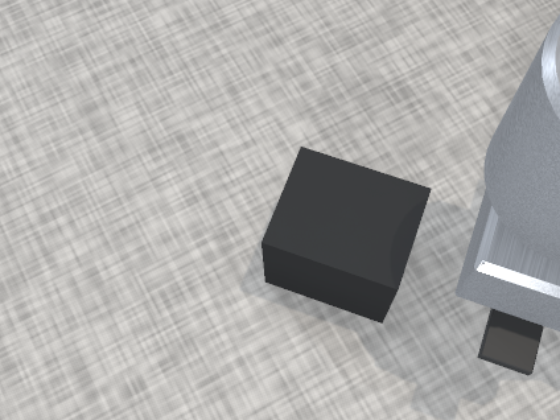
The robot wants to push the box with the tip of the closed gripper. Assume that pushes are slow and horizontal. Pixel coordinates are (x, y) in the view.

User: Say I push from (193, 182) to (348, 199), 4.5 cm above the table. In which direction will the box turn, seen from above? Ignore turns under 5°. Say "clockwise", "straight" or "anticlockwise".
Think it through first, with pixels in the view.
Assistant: In the view, it goes mostly right.
The center of mass is at (343, 238). Projected to the push's height, it's at (345, 226).
The push's line passes above the center of mass.
Pushing right, above the center of mass, turns it clockwise.
Answer: clockwise
